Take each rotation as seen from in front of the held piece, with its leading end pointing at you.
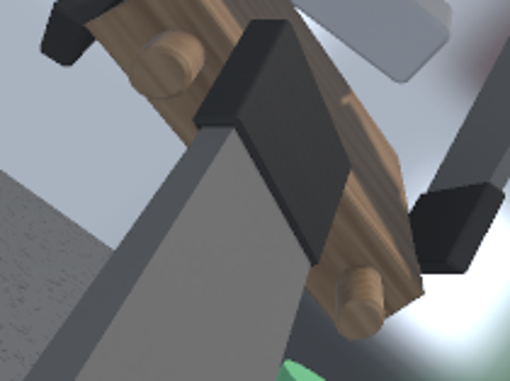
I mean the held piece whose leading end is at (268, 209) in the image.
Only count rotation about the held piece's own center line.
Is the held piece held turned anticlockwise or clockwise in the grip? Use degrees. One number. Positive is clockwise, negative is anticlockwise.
19
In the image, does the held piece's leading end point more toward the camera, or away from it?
toward
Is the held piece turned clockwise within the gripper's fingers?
yes
